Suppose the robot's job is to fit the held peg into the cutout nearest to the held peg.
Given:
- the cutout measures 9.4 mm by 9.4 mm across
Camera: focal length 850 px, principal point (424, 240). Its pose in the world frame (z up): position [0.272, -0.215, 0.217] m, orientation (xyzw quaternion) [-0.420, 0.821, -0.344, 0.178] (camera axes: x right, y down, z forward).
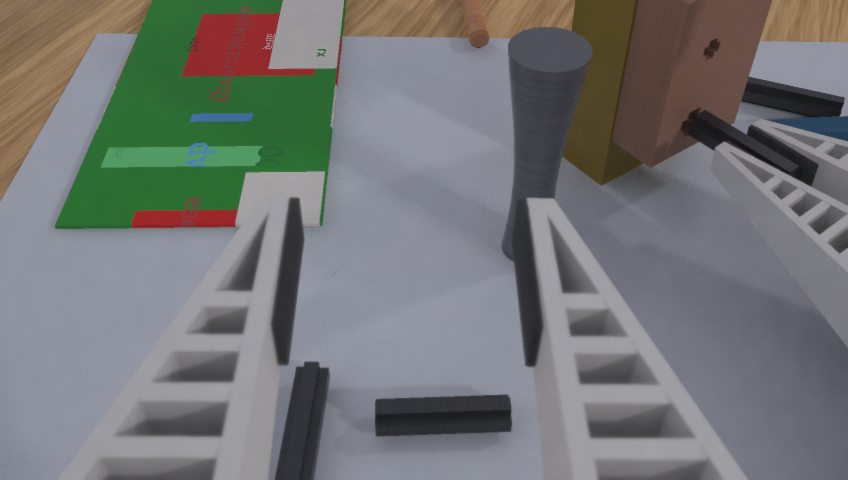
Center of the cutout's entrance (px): (691, 123)
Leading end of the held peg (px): (698, 123)
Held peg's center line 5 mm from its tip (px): (711, 131)
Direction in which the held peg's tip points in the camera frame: [-0.57, -0.55, 0.61]
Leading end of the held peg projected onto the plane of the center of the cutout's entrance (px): (692, 119)
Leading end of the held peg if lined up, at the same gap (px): (697, 127)
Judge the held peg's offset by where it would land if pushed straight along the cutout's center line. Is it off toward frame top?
Yes
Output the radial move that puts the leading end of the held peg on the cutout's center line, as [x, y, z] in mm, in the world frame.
[0.0, 0.1, -1.3]
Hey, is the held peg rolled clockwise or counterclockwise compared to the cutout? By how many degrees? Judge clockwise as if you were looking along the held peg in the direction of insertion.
6° counterclockwise
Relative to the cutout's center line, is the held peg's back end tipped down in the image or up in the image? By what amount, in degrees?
1° up
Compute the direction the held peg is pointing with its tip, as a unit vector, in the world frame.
[1.00, -0.02, -0.03]
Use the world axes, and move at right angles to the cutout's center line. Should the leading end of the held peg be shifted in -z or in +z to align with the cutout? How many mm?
1.3 mm -z
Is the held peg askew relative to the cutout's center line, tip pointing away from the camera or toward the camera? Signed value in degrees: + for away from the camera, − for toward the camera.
2
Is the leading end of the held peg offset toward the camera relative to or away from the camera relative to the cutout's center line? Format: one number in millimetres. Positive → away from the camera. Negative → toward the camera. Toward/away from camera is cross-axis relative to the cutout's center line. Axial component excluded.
-0.8
